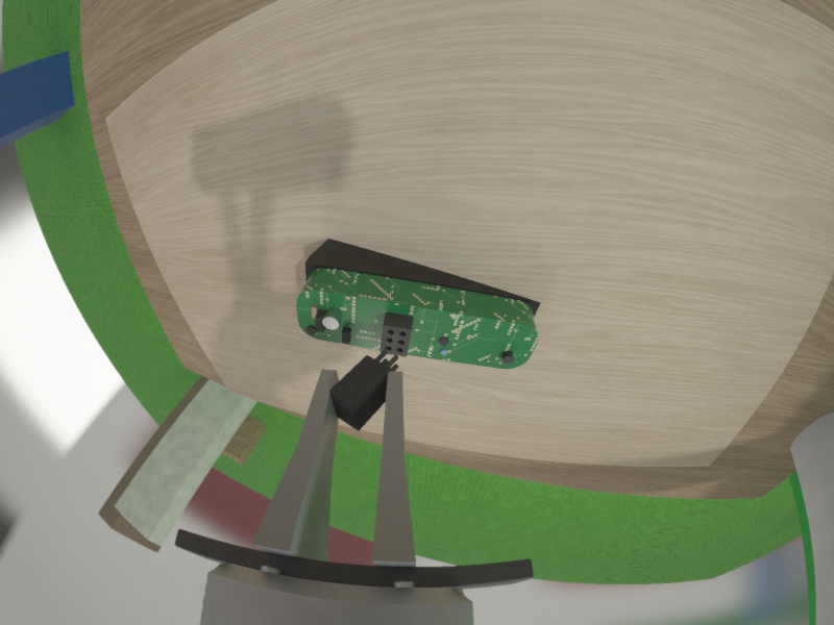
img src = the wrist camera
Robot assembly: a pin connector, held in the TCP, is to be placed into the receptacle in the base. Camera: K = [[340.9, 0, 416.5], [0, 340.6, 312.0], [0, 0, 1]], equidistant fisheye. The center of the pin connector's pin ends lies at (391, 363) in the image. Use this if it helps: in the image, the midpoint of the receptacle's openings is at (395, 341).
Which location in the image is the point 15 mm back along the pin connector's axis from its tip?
(368, 387)
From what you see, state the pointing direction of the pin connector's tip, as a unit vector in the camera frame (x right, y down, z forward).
[0.54, -0.52, 0.66]
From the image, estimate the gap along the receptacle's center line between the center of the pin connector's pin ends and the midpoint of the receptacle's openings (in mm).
14.0
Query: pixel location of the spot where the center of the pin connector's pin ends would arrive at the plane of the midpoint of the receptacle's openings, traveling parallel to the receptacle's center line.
(395, 338)
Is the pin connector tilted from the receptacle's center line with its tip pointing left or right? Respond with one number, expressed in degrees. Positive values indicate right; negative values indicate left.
28.7
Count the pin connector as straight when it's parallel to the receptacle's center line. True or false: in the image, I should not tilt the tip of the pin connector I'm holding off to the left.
False
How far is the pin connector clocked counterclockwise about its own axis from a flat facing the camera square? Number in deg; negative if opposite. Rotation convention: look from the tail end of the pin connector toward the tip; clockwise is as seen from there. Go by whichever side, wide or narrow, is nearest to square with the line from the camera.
29.2
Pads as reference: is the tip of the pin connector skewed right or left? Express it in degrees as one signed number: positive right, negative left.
33.1
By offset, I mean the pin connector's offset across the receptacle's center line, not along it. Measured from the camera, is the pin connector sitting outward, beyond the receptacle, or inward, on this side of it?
Inward
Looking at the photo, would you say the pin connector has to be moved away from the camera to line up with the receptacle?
Yes
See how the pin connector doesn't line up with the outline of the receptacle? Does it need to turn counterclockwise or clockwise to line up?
clockwise
